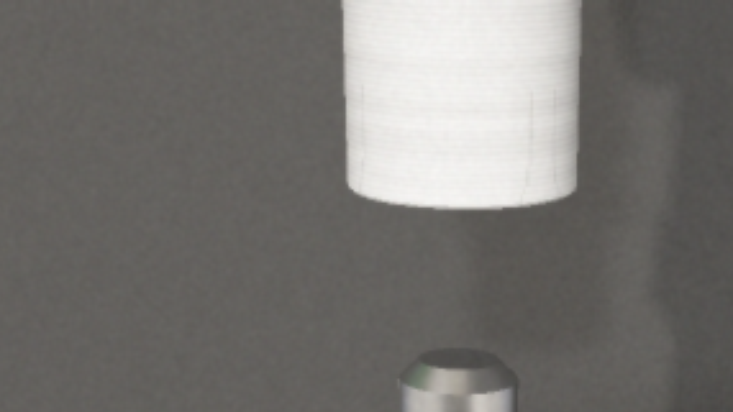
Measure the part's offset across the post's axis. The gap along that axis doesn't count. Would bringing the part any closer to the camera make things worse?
No
